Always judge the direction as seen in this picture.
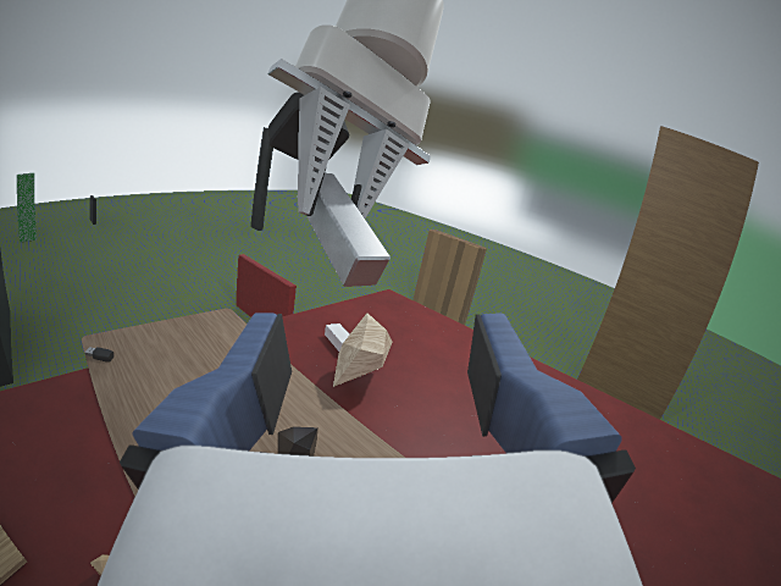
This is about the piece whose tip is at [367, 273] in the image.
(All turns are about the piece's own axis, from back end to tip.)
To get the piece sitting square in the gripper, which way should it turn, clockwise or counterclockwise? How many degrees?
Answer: clockwise, 18°
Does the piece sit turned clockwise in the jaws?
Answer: no
